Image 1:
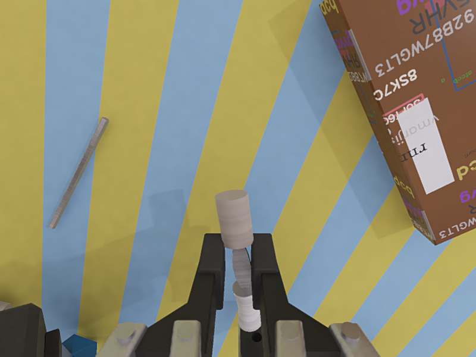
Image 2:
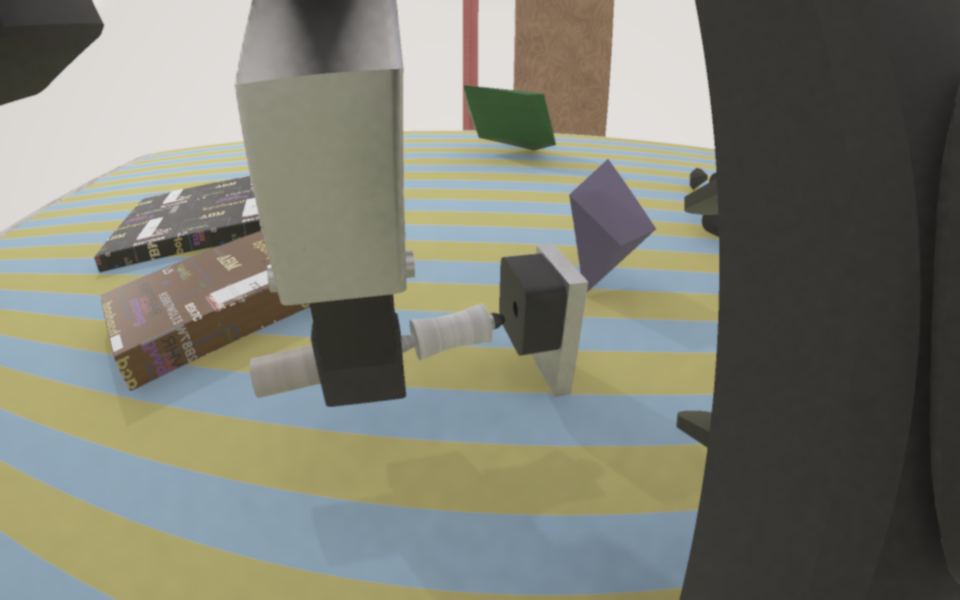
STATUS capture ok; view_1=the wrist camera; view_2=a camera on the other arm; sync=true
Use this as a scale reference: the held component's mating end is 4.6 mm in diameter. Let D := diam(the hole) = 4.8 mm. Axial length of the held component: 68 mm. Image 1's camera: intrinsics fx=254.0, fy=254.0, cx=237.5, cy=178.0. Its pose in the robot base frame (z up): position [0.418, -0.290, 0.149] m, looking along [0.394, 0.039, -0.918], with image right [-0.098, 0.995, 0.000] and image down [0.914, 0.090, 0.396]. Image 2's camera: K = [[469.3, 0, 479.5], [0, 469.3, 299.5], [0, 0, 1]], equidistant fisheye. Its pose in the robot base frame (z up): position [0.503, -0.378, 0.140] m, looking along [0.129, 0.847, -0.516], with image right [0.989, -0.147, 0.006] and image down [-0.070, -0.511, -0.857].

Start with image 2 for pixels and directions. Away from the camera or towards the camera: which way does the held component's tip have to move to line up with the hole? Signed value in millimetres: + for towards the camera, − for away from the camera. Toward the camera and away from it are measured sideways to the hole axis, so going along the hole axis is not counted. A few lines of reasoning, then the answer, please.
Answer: Image 2: leading end at (503, 318), hole at (515, 309)
Image 1: leading end at (251, 329), hole at (256, 337)
Let g be the gap along the axis, d the offset away from image 2's camera, and s the offset downward in image 2
s ≈ 2.1 mm
In image 2 it looks 3.6 mm out along the axis: 0.96 g + 0.28 d = 3.6
In image 1 it looks -2.5 mm across the axis (right is positive): 0.76 d - 0.65 s = -2.5
Solving: g = 4.2 mm, d = -1.5 mm
So: -1.5

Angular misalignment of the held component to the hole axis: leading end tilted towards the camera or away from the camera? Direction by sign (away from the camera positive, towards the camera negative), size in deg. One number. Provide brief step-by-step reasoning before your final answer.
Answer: If it were straight, the held component would be seen about 75° from end-on
It's seen about 70° from end-on
Its back end leans 75 - 70 = 5° towards the camera, so its leading end points away from the camera
So: 5

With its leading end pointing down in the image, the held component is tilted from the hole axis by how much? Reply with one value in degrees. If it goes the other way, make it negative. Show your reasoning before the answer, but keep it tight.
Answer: Leading end at (503, 318)
50 mm back along its center line: (321, 362)
If it were straight, that would be at (319, 342)
The difference has a component of 20.1 px down in the image
At about 3.88 px/mm, that's 20.1 / 3.88 = 5.2 mm
Its back end leans asin(5.2 / 50) = 6° that way, so its leading end points up in the image
So: -6
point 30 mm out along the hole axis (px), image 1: (258, 288)
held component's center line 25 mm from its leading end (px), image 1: (245, 286)
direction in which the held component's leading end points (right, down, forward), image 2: [0.93, -0.22, 0.30]
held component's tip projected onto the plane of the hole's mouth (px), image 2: (518, 316)
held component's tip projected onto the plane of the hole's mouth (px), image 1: (251, 335)
